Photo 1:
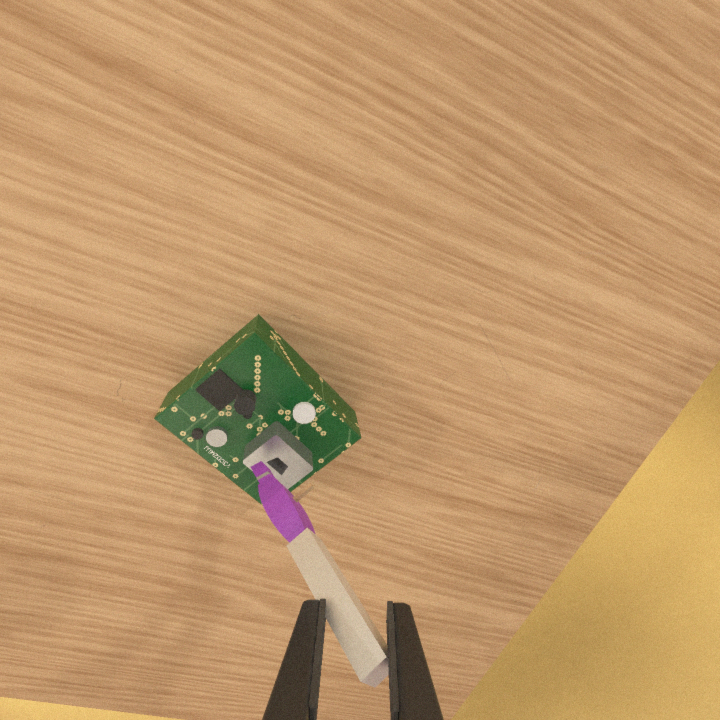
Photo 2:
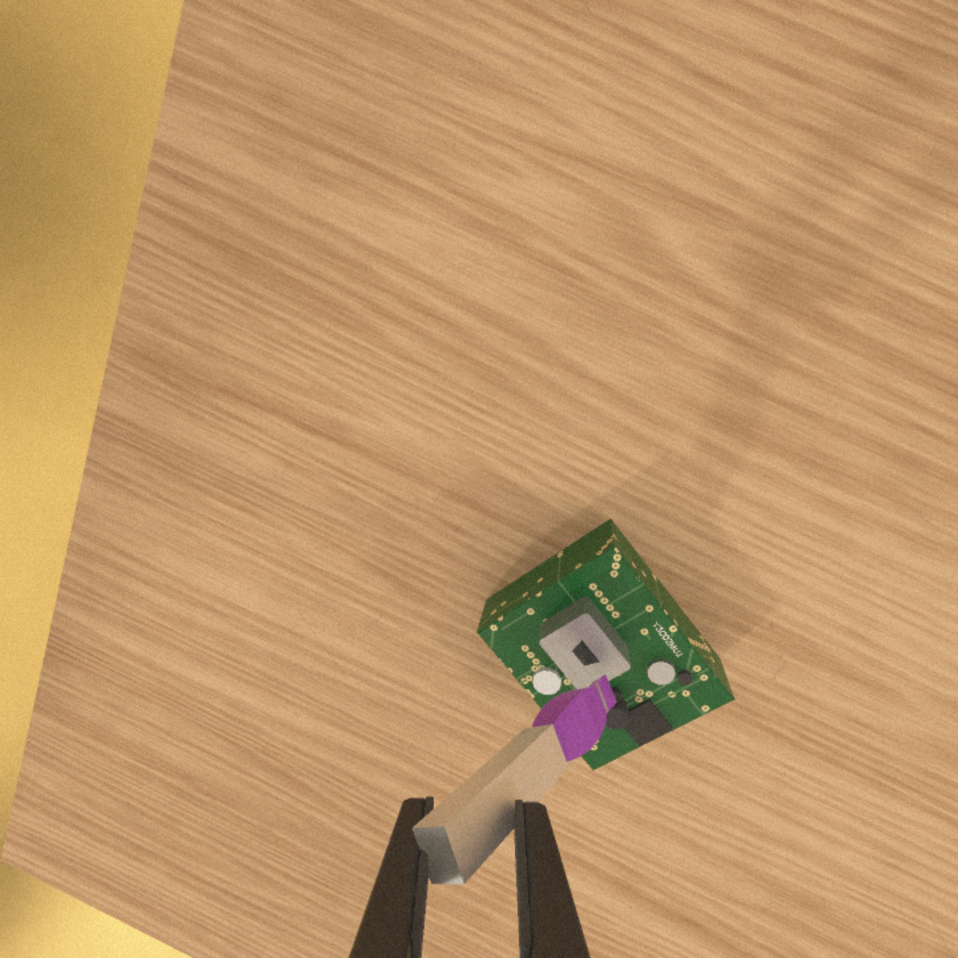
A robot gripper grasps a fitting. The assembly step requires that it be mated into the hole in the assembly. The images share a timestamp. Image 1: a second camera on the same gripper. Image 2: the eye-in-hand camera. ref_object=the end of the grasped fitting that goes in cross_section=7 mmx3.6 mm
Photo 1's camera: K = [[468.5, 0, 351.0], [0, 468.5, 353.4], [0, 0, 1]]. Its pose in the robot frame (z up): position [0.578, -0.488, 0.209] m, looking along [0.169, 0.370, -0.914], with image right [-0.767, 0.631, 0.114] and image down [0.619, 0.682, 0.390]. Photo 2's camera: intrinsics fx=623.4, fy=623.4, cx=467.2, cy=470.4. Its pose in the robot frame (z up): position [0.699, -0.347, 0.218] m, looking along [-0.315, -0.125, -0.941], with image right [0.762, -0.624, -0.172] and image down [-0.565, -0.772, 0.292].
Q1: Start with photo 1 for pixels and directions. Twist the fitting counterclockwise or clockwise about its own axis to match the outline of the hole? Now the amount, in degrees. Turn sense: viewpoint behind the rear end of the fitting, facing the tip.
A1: 10° counterclockwise
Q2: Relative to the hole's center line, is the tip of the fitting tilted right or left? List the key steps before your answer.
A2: Tip at [260, 467]
50 mm back along its center line: [340, 603]
If it were straight, that would be at [245, 609]
The difference has a component of 95.8 px right
At about 4.42 px/mm, that's 95.8 / 4.42 = 21.7 mm
Its rear end leans asin(21.7 / 50) = 26° that way, so its tip points left
=> Left
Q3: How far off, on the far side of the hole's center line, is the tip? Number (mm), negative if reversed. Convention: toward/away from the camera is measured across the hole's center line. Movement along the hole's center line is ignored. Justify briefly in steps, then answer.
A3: Photo 1: tip at [260, 467], hole at [278, 465]
Photo 2: tip at [604, 689], hole at [584, 654]
Let g be the gap along the axis, d the offset away from photo 1's camera, and s the offset to the right in photo 1
s ≈ -5.6 mm
In photo 1 it looks 0.9 mm out along the axis: 0.59 g + 0.81 d + 0.02 s = 0.9
In photo 2 it looks 7.8 mm out along the axis: 0.55 g - 0.82 d - 0.16 s = 7.8
Solving: g = 6.9 mm, d = -3.8 mm
=> -3.8
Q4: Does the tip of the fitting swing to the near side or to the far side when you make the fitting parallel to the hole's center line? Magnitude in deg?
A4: 6° to the far side
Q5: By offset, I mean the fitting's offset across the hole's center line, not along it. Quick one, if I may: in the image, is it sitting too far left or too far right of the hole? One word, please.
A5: left
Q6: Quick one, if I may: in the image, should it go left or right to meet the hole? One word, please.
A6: right
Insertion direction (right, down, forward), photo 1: [-0.11, -0.39, 0.91]
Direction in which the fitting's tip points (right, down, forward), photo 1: [-0.52, -0.47, 0.72]
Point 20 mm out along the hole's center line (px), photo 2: [584, 705]
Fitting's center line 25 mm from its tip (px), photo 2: [559, 734]
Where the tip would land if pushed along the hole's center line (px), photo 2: [603, 672]
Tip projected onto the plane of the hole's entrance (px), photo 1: [261, 455]
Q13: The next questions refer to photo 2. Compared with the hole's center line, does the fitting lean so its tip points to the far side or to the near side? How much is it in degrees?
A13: 12° to the far side
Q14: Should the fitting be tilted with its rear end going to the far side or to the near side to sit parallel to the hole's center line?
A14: Far side
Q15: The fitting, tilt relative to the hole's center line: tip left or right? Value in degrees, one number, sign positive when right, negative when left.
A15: +24
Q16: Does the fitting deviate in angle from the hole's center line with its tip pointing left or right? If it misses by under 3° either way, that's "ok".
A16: Right
